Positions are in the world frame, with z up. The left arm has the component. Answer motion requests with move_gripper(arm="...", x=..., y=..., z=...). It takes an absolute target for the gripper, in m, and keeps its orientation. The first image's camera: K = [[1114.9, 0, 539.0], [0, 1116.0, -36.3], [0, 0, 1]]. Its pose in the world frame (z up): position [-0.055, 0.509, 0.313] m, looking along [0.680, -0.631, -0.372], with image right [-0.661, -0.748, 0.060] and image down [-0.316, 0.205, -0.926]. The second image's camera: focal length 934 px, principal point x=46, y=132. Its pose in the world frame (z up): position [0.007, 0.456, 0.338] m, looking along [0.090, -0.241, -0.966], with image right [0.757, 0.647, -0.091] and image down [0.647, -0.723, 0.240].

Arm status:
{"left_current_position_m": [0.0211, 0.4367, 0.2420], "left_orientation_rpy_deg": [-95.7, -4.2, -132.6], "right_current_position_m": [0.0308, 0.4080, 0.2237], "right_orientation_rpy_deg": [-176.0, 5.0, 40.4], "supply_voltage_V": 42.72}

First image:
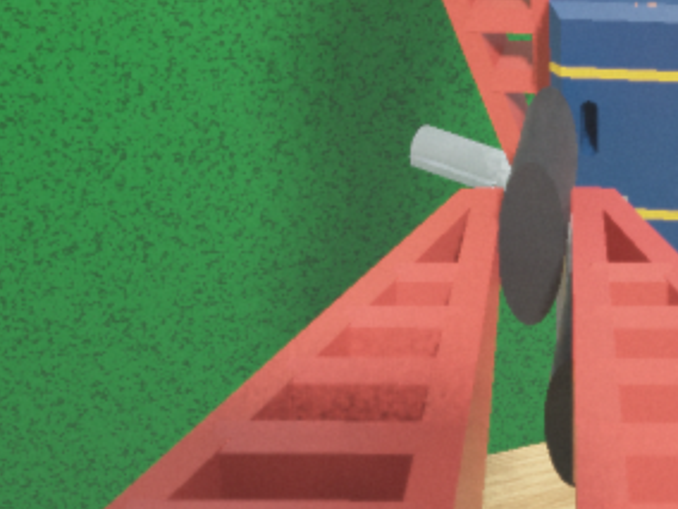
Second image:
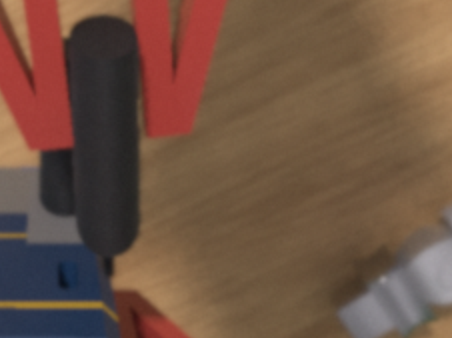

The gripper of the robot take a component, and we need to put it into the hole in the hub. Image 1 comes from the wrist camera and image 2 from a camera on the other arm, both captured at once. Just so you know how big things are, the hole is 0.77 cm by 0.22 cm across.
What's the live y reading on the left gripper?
0.4367
